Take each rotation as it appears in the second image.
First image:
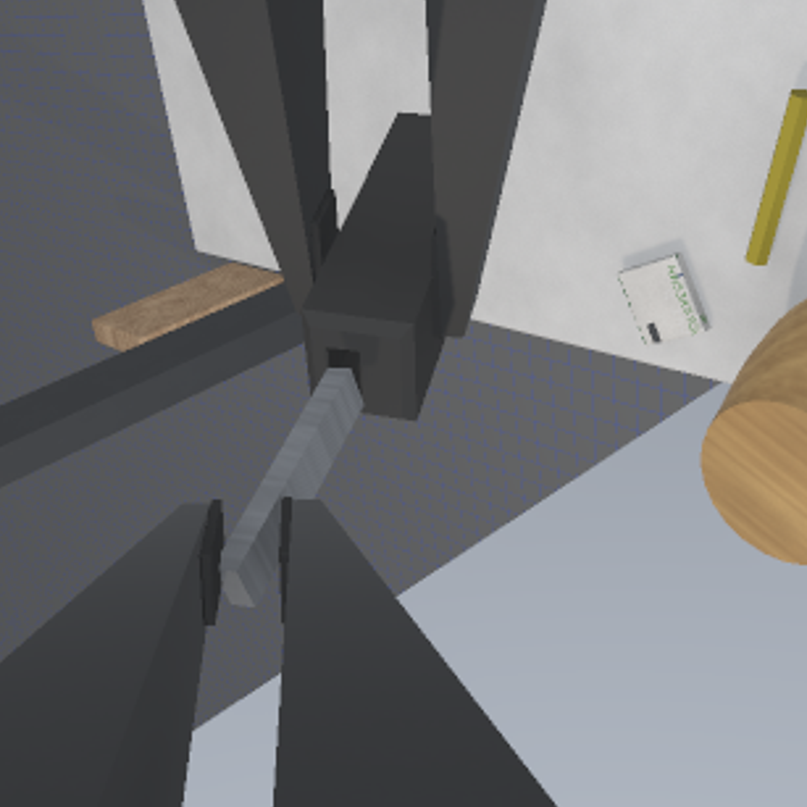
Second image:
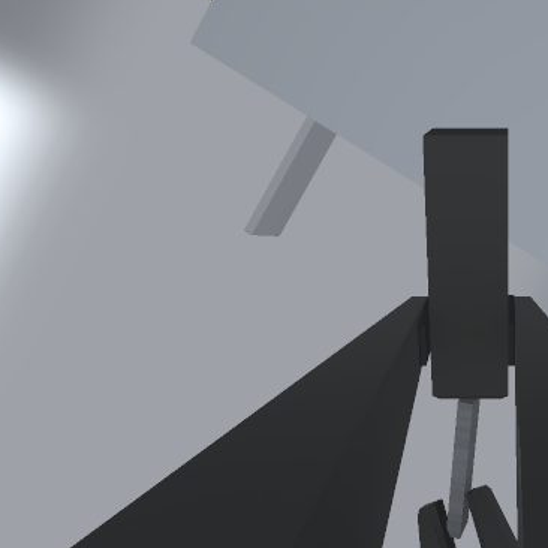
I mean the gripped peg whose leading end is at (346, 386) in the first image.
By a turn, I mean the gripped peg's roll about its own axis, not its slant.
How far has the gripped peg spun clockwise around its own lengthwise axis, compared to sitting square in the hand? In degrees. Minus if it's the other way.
17.3
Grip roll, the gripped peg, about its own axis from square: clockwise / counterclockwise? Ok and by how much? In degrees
clockwise, 17.3°
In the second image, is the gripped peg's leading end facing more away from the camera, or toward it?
toward
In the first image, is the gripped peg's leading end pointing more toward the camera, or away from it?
away
